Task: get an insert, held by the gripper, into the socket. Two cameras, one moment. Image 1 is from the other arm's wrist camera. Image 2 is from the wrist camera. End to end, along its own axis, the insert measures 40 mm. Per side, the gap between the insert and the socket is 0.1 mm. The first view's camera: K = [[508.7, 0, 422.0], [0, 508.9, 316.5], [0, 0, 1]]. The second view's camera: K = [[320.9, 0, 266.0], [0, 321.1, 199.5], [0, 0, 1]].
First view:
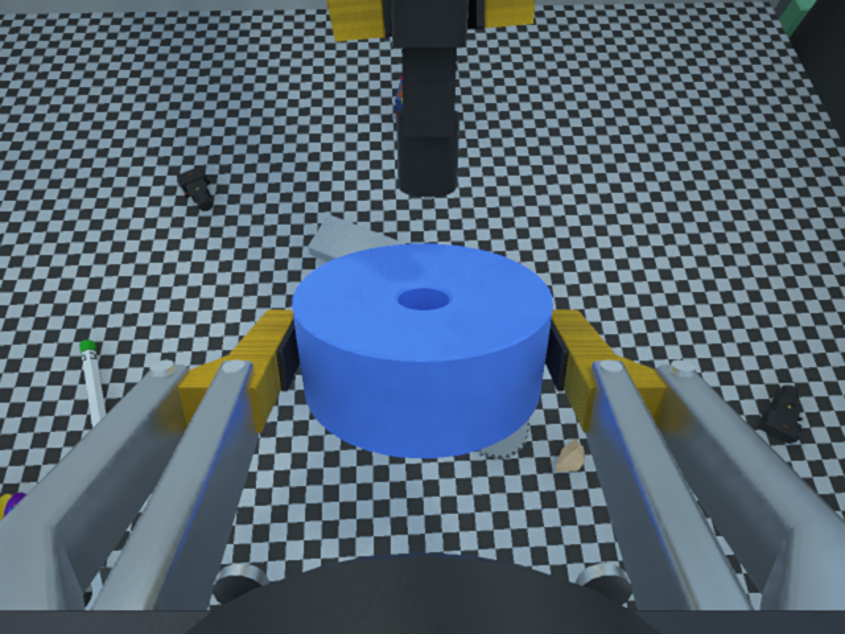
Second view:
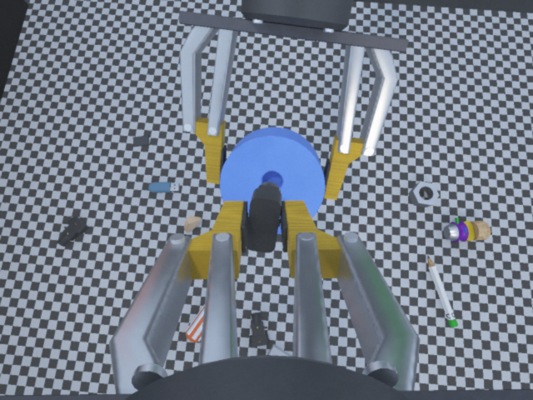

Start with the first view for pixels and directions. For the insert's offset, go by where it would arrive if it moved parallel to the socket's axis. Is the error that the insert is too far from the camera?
No

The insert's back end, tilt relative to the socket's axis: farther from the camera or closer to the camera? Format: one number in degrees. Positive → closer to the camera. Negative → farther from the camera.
+2

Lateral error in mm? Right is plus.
0.8 mm
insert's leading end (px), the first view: [427, 188]
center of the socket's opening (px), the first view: [423, 296]
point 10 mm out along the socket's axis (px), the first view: [423, 259]
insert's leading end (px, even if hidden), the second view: [268, 192]
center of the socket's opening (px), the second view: [272, 181]
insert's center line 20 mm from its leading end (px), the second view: [266, 207]
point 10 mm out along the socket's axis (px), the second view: [271, 187]
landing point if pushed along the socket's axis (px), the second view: [271, 175]
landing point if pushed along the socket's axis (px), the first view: [426, 304]

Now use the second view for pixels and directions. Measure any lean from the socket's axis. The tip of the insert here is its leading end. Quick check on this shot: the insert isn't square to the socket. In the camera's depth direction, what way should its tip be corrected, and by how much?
Toward the camera, 2°

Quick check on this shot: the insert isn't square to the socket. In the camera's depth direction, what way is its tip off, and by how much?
Away from the camera, 2°
